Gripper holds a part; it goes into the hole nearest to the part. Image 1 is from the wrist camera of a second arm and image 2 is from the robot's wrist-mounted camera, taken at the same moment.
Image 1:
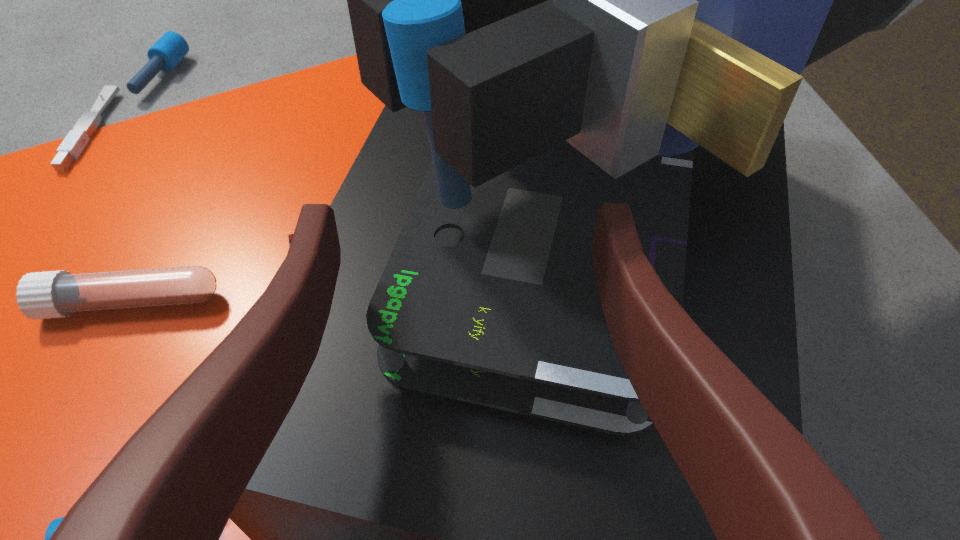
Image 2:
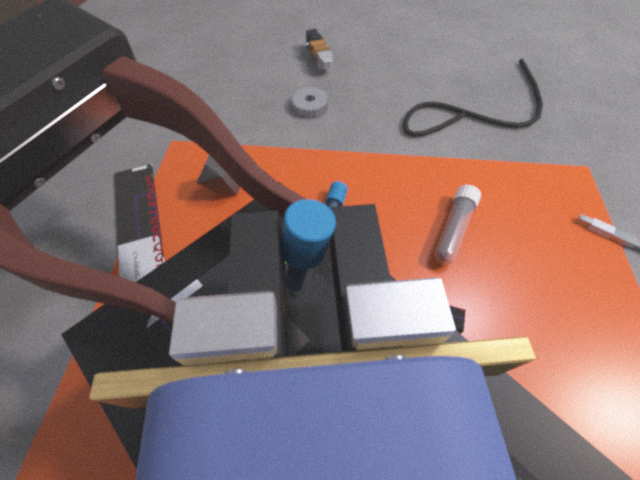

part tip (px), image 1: [456, 200]
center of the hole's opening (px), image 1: [449, 235]
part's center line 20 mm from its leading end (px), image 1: [443, 126]
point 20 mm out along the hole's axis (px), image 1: [444, 176]
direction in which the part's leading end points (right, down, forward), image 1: [0.12, 0.73, 0.67]
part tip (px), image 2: [293, 284]
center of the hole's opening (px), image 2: [296, 289]
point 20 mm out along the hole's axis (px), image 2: [293, 269]
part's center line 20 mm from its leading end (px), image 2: [299, 260]
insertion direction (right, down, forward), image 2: [0.01, 0.53, 0.85]
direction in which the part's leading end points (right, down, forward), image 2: [-0.17, 0.53, 0.83]
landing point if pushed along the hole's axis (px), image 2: [295, 295]
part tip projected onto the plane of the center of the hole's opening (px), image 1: [458, 232]
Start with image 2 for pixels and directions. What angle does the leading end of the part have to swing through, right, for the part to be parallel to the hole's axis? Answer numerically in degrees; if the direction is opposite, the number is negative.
10
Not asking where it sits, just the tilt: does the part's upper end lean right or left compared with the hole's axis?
right
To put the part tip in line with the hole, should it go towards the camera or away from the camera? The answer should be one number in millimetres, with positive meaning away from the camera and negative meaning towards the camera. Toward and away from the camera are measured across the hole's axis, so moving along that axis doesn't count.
2.3
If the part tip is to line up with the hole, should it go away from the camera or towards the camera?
away
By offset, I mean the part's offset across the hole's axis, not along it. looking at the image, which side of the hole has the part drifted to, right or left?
left
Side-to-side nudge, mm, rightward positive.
1.0 mm
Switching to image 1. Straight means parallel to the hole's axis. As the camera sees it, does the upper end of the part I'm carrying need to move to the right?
Yes
